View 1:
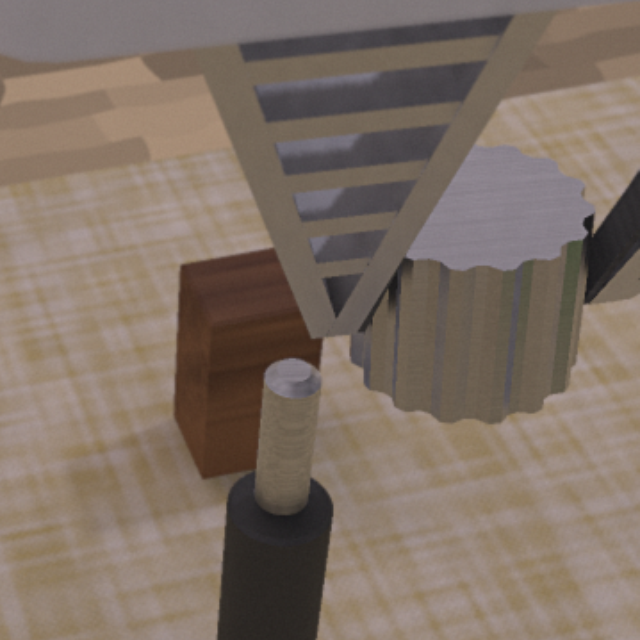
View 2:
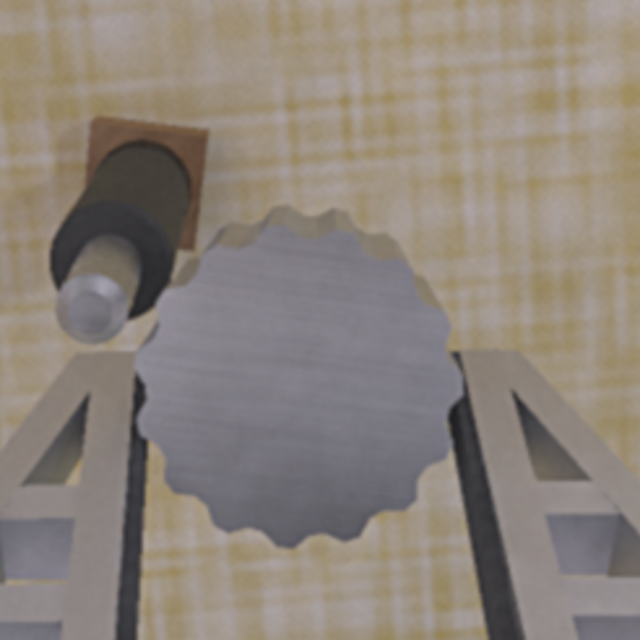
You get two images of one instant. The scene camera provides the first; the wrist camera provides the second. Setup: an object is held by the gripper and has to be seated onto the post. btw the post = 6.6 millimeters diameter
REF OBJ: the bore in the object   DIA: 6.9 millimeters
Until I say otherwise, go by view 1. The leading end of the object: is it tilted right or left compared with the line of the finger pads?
Right

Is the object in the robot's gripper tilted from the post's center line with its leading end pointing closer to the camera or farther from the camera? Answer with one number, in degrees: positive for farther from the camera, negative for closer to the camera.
-3

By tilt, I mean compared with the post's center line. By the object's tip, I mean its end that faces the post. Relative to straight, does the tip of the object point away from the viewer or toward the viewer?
toward

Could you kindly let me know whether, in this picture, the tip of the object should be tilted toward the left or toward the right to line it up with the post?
The tip should be tilted toward the left.

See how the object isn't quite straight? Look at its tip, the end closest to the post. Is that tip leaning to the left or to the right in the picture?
Right

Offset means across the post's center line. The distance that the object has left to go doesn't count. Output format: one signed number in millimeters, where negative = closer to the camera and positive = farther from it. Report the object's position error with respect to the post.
5.2

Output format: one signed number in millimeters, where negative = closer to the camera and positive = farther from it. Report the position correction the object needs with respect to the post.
-5.2
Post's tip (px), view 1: [294, 370]
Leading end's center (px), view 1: [461, 352]
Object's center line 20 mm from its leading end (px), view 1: [472, 207]
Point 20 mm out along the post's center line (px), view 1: [308, 235]
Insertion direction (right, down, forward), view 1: [0.03, 0.77, 0.64]
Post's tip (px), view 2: [90, 312]
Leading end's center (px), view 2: [300, 344]
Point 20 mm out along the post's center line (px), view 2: [65, 372]
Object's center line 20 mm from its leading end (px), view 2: [297, 387]
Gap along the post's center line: 1.7 mm
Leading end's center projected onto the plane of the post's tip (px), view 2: [299, 339]
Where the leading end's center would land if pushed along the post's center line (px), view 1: [458, 363]

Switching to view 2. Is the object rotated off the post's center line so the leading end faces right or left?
Right
